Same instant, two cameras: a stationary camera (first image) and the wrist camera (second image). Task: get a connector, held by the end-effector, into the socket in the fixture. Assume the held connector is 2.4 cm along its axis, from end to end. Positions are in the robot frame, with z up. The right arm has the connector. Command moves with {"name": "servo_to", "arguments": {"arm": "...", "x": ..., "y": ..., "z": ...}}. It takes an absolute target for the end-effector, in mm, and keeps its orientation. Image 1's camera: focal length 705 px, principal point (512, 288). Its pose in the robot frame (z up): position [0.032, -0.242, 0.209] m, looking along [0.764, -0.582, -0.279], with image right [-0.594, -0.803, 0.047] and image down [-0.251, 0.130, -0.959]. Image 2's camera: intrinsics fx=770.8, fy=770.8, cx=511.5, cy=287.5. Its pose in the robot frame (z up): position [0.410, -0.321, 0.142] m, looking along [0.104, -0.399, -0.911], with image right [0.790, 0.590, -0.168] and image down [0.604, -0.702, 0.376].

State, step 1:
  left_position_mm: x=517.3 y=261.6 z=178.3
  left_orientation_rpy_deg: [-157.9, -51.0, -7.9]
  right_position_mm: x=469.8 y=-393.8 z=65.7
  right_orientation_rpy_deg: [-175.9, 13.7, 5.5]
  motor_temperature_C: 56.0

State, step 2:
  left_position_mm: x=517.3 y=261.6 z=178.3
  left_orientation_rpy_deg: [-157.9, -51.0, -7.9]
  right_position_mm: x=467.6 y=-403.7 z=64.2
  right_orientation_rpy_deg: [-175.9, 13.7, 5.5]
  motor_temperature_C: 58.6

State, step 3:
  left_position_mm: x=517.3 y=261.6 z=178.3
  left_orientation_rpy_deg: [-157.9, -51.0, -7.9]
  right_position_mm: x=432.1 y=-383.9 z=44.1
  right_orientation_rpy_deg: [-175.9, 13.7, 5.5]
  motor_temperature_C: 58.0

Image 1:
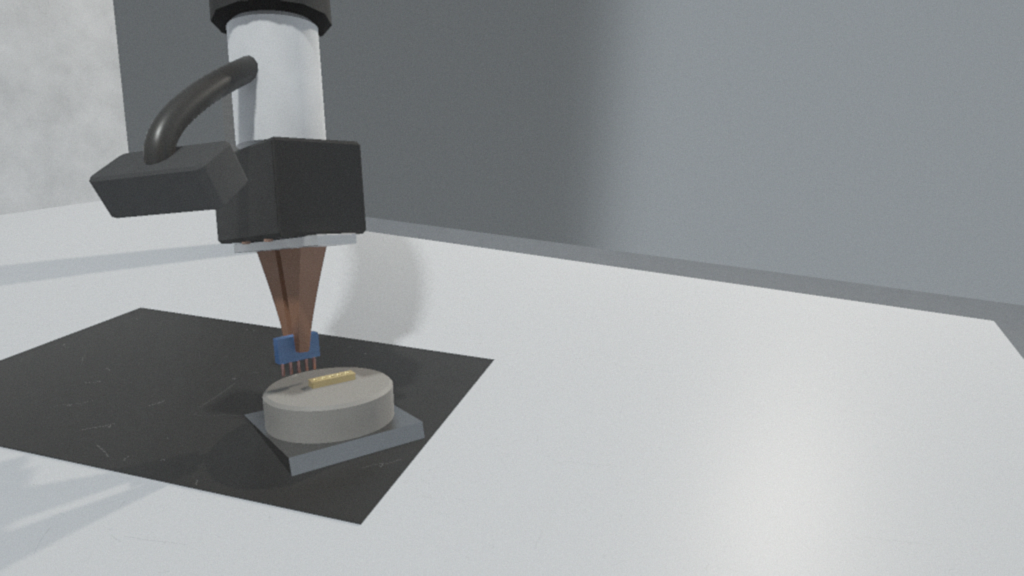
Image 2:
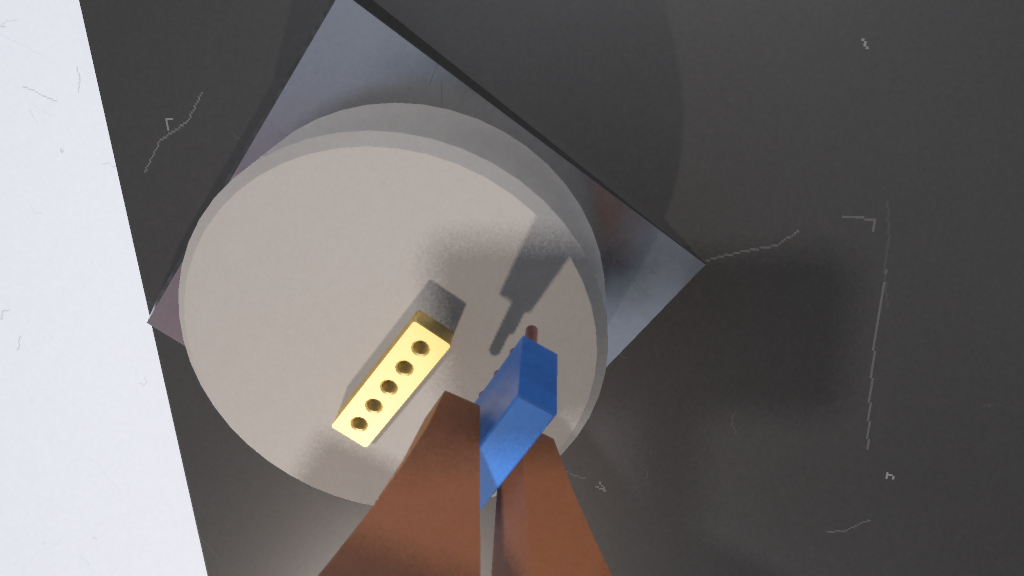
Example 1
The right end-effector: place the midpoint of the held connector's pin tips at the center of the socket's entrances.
{"name": "servo_to", "arguments": {"arm": "right", "x": 419.1, "y": -399.8, "z": 43.0}}

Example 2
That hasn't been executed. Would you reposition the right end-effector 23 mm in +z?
{"name": "servo_to", "arguments": {"arm": "right", "x": 432.1, "y": -383.9, "z": 67.1}}

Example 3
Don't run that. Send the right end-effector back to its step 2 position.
{"name": "servo_to", "arguments": {"arm": "right", "x": 467.6, "y": -403.7, "z": 64.2}}

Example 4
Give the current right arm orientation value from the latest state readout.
[-175.9, 13.7, 5.5]
